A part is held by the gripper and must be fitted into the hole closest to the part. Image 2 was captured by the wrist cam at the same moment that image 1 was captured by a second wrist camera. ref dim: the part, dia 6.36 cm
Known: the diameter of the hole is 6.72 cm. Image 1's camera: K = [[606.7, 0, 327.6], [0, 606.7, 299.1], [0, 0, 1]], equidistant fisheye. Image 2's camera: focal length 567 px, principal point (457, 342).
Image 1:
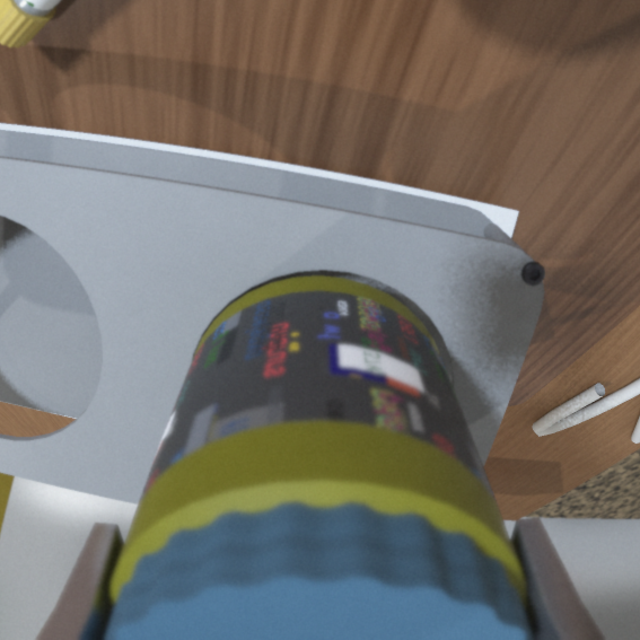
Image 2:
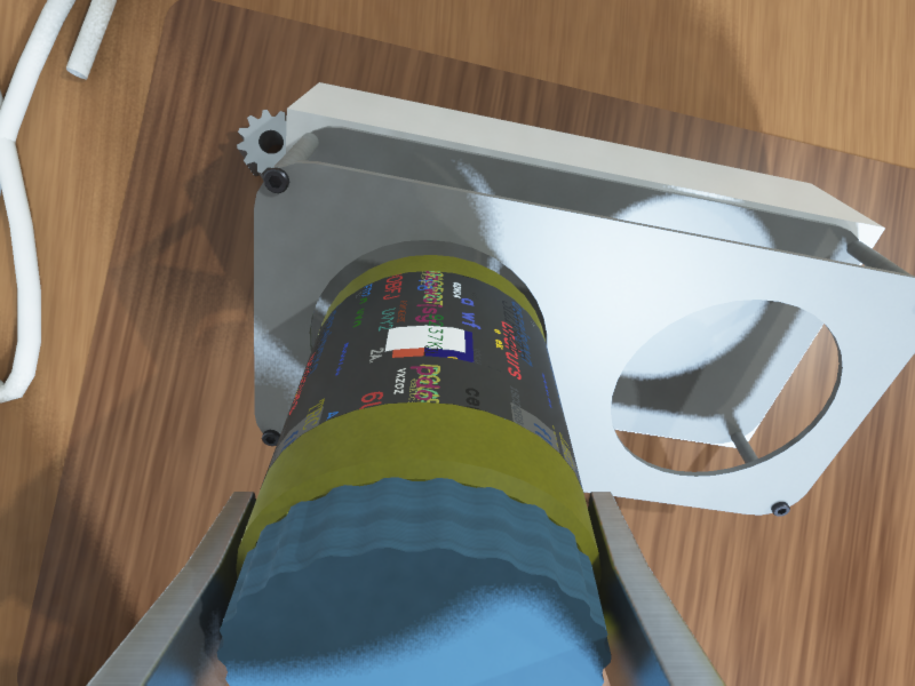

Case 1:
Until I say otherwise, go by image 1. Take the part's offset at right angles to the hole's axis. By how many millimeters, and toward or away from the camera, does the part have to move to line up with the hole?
1.2 mm away from the camera.

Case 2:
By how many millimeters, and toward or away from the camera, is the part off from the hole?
1.2 mm toward the camera.

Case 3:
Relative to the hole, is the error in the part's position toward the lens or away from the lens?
Toward the lens

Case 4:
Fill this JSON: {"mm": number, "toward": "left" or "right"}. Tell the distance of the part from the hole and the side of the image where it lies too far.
{"mm": 1.0, "toward": "left"}
